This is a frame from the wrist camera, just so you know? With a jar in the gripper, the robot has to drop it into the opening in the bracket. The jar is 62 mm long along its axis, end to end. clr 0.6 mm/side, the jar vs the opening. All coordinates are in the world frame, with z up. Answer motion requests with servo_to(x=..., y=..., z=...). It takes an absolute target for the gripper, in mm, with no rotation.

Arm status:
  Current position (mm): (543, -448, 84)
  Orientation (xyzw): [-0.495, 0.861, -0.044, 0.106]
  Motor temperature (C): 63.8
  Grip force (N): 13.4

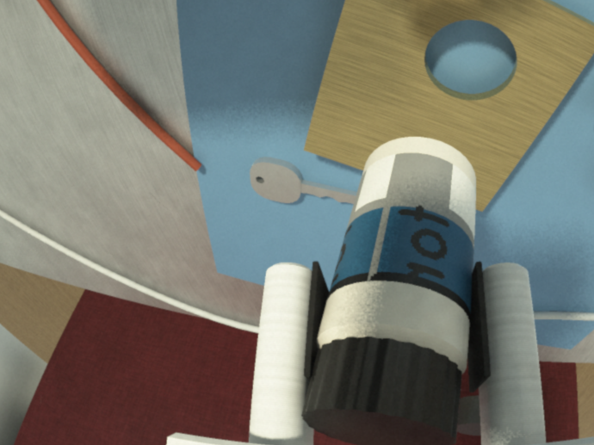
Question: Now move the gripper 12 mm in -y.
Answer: servo_to(x=543, y=-460, z=84)
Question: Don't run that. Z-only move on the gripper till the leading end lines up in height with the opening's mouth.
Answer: servo_to(x=543, y=-448, z=40)
